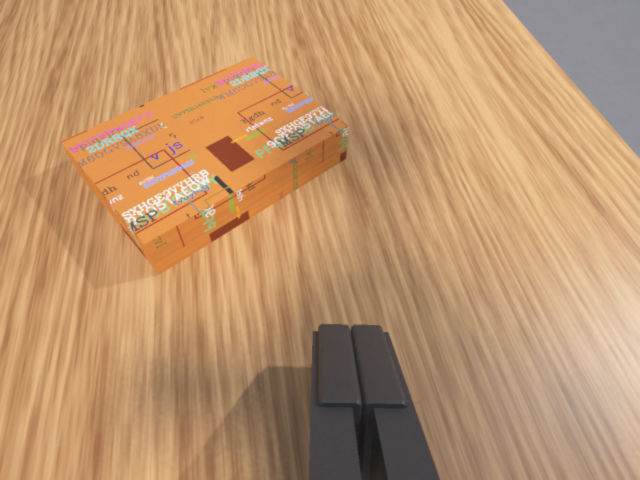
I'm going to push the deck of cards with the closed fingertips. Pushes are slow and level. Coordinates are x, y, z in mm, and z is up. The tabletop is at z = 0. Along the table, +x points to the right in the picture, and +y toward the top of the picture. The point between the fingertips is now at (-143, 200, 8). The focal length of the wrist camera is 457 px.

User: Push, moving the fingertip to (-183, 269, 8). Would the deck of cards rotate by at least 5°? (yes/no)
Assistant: no

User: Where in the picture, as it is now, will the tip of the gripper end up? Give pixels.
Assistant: (233, 175)

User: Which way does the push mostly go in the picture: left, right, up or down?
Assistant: up

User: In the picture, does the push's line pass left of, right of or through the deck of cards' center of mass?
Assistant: Through it

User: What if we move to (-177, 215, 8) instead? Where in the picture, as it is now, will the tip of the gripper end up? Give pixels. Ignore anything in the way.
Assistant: (233, 307)

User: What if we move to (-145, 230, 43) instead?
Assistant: (348, 189)

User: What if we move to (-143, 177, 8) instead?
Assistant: (352, 442)
